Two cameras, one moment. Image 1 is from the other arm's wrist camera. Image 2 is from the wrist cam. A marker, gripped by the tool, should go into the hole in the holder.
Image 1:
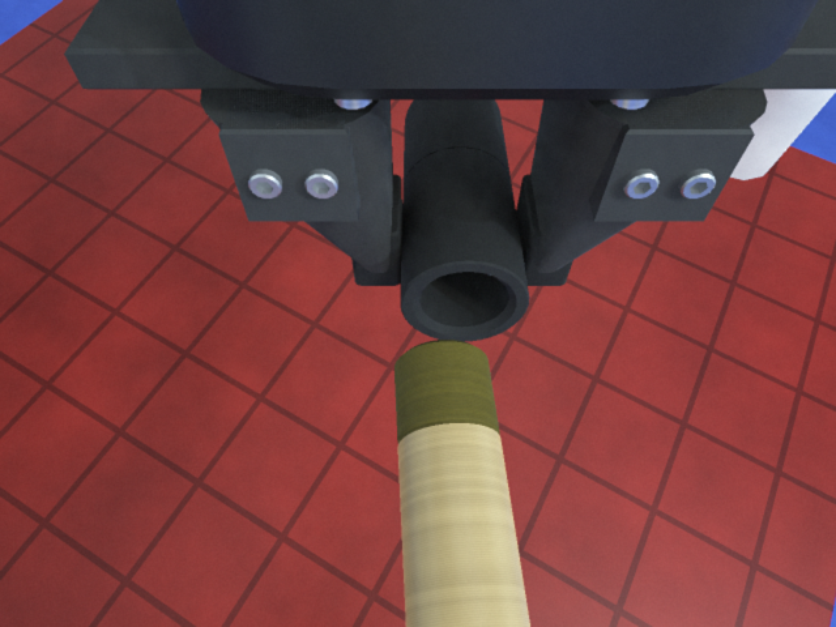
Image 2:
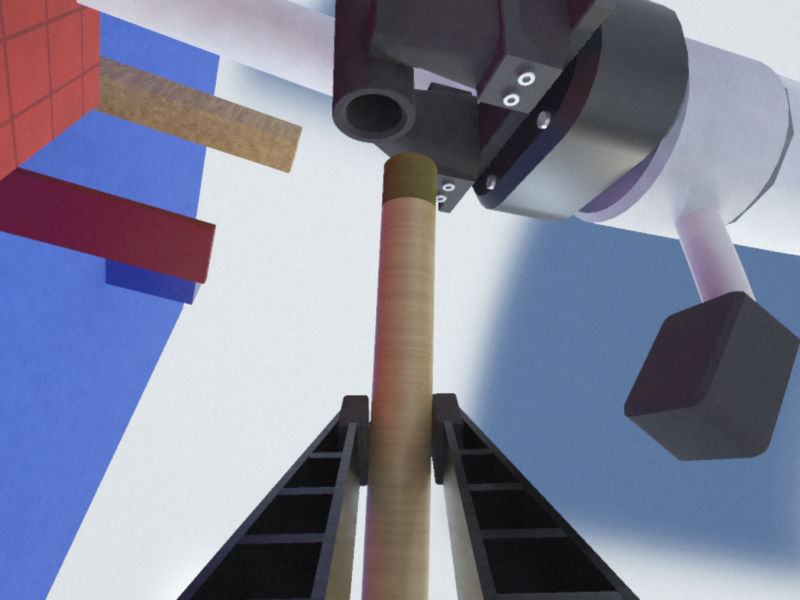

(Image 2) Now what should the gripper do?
Swing the marker's tail end 3° to the right and 3° nearer to the camera, pivoting on its leading end. Move the marker 10.4 mm to the left and 2.5 mm further from the camera. Then push it straight in.

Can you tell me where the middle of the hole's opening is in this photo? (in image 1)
(464, 306)

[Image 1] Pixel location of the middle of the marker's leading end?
(440, 361)

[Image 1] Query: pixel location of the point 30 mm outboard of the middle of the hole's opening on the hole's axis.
(474, 452)

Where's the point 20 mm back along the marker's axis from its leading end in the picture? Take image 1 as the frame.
(453, 484)

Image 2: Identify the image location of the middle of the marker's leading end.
(410, 165)

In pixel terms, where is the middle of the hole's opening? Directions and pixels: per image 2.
(373, 118)

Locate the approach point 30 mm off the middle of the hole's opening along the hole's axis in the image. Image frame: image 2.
(374, 206)

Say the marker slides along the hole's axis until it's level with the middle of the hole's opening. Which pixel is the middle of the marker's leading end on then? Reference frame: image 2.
(408, 111)

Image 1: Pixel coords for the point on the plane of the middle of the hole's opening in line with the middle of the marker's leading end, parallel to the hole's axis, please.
(438, 274)
